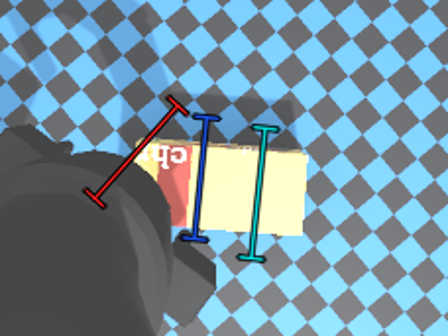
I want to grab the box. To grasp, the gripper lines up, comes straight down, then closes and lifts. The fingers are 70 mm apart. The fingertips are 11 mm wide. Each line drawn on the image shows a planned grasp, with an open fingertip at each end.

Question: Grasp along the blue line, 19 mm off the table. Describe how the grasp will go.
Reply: It's held firmly, and lifts cleanly.
